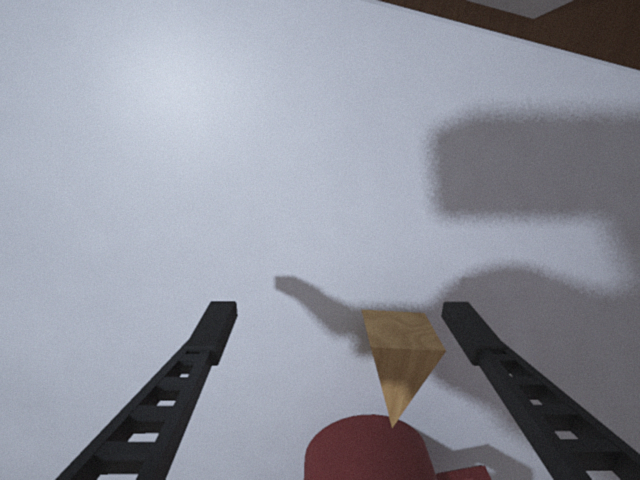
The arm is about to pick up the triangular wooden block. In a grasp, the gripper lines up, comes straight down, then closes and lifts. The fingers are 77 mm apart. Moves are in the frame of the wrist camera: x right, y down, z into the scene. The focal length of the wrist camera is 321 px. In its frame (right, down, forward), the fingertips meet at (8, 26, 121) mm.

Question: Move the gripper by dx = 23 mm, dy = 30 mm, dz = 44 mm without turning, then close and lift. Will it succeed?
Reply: Yes.

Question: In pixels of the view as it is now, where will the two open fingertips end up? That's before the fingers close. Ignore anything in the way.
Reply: (303, 348) and (453, 348)

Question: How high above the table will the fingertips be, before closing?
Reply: 10 mm
